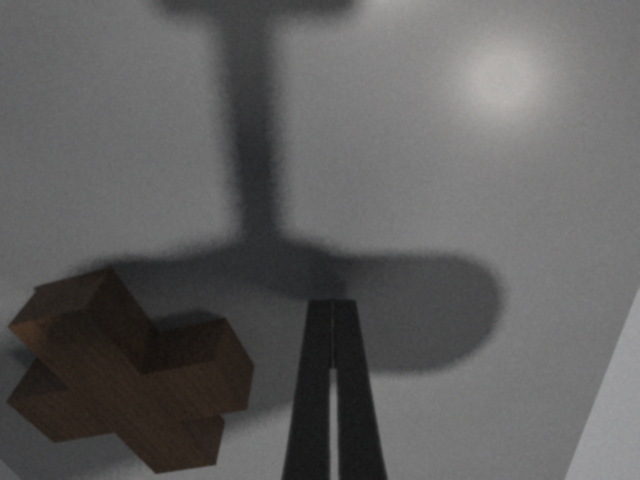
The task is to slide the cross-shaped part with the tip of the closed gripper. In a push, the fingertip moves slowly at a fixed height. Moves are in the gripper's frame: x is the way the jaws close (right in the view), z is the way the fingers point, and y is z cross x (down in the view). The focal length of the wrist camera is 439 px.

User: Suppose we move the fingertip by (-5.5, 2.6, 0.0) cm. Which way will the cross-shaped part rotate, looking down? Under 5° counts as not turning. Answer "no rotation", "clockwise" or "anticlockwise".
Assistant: no rotation
